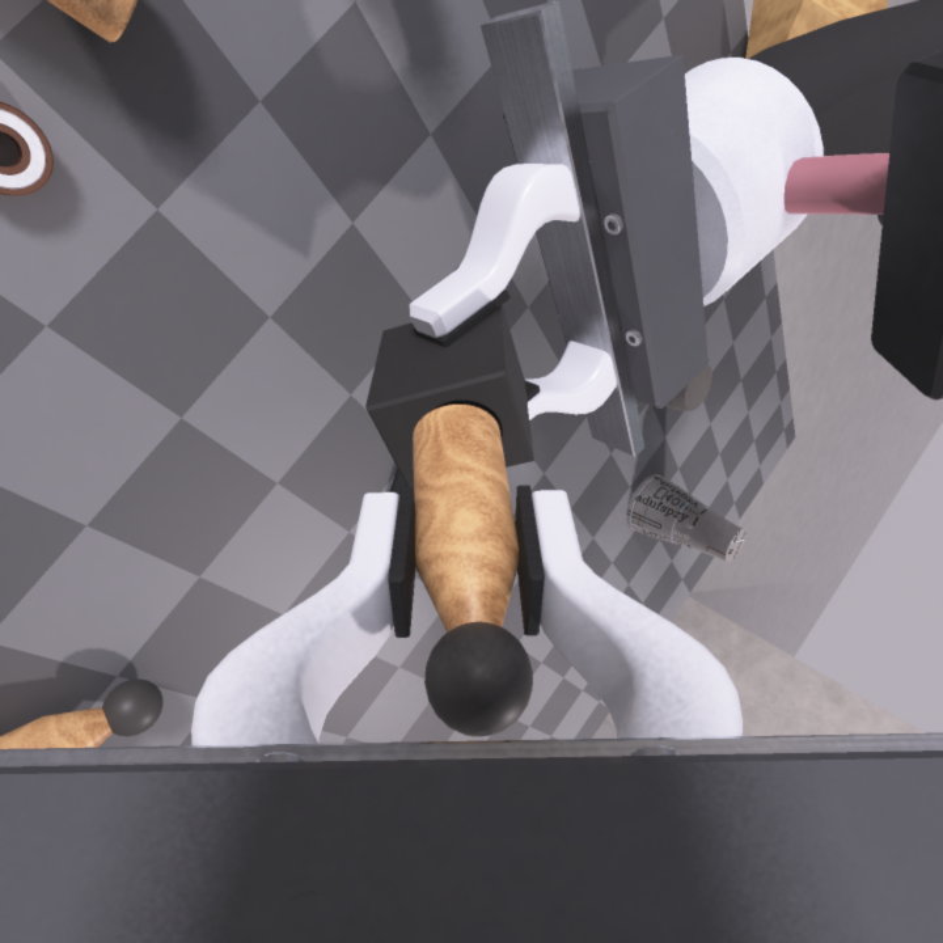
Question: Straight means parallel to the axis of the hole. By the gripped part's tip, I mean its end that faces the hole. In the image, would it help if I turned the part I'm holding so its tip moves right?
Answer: Yes

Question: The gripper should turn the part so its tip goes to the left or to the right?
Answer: So the tip goes to the right.

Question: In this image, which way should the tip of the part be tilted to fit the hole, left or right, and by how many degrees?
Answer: Right, 5 degrees

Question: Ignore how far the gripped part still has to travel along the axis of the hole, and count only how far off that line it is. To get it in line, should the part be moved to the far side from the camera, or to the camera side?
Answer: To the far side from the camera, 7.9 mm.

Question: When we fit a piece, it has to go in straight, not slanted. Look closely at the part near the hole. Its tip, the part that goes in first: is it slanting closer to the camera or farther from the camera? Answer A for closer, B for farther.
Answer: A

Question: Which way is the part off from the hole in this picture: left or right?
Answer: left

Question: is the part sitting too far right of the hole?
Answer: no
